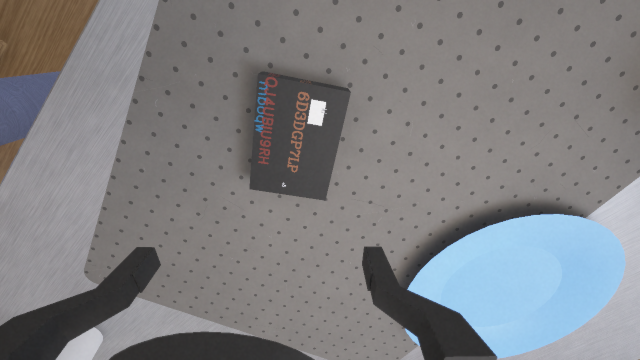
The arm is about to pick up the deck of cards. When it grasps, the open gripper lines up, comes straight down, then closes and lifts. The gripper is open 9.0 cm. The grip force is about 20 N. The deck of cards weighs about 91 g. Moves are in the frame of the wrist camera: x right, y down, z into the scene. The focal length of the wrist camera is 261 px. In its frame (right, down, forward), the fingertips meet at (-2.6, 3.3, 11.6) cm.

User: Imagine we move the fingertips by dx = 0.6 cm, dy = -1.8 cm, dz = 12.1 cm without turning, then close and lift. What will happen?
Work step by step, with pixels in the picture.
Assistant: Open fingertips: (247, 196) and (347, 197)
Their height above the table: 1.0 cm
Way in: clear.
The fingers overlap it by 0.8 cm from their tips.
They only catch its edge, so the first finger pushes it aside.
Answer: A finger catches its edge, and pushes it aside.

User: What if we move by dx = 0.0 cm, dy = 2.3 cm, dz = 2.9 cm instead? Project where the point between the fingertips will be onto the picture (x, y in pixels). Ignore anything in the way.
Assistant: (273, 282)

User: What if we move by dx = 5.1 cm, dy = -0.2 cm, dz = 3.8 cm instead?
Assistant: (362, 234)
